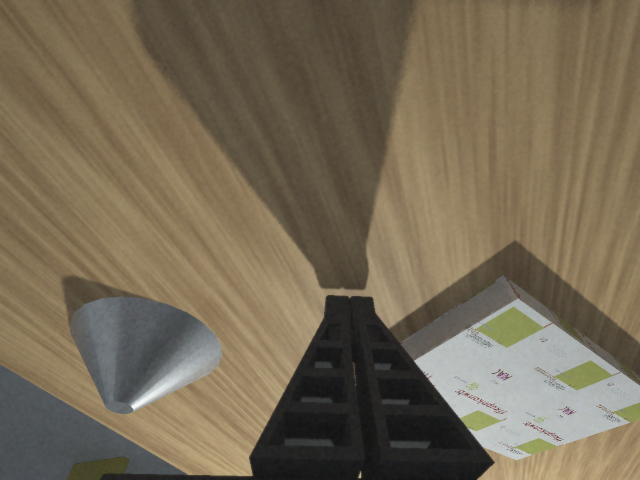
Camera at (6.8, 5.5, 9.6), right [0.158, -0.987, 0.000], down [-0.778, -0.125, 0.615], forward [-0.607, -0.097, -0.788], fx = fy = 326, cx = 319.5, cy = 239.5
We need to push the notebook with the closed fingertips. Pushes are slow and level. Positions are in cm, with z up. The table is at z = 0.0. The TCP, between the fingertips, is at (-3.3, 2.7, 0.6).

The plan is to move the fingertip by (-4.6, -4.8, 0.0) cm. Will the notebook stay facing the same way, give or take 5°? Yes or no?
No

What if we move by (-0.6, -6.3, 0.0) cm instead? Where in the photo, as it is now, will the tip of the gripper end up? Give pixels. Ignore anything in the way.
(484, 329)
